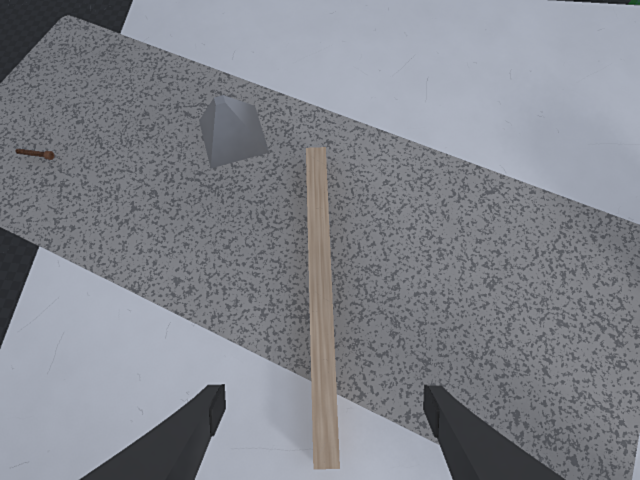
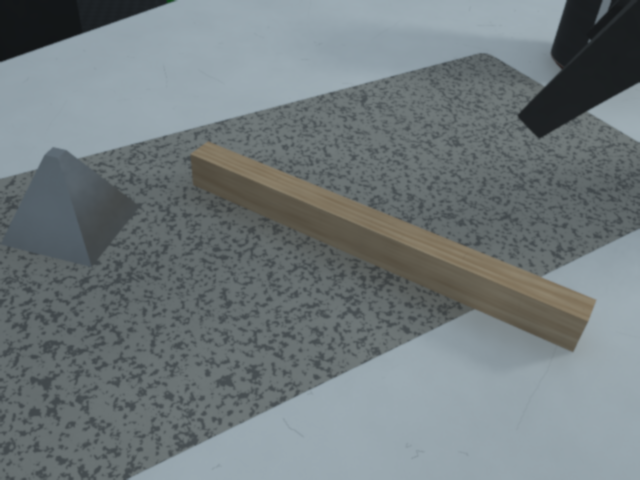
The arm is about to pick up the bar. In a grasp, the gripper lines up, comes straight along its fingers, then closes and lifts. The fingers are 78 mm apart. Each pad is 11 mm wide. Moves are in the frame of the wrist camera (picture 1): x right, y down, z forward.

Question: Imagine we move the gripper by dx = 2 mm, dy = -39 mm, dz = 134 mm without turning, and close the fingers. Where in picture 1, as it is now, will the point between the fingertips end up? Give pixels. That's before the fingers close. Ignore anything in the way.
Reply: [325, 270]

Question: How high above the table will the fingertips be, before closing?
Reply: 12 mm

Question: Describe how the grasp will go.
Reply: It's held firmly, and lifts cleanly.
